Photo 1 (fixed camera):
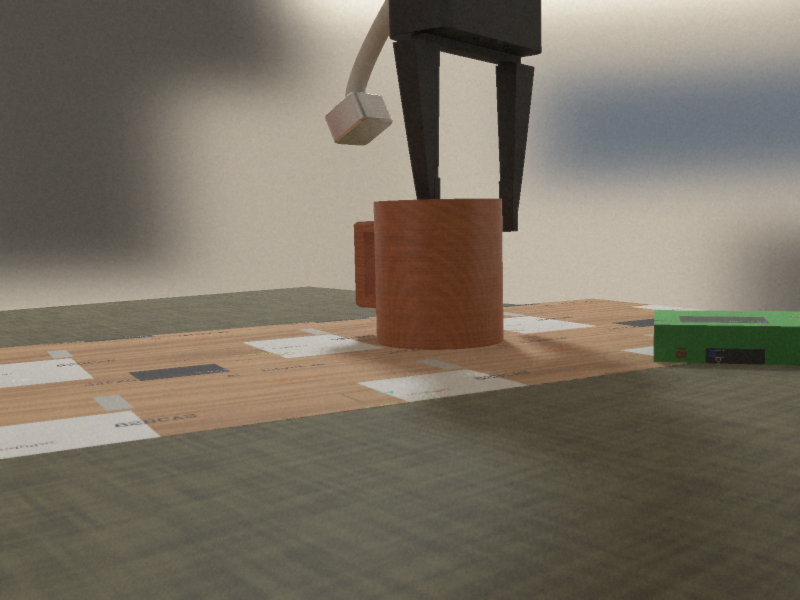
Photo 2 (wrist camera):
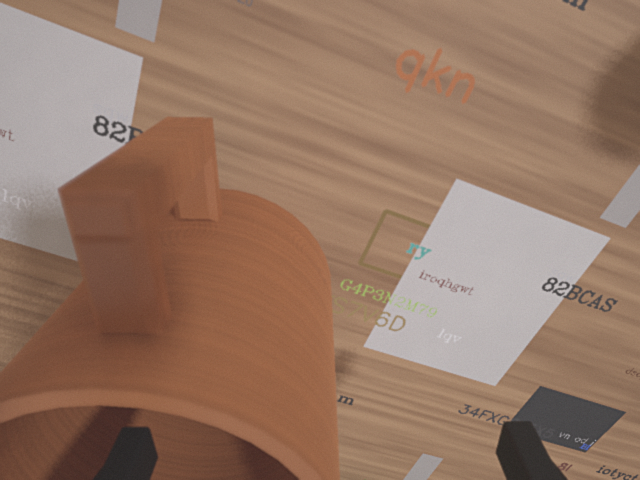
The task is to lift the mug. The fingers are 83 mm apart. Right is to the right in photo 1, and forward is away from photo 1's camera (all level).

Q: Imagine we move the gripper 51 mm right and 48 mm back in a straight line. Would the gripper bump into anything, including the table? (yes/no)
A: yes
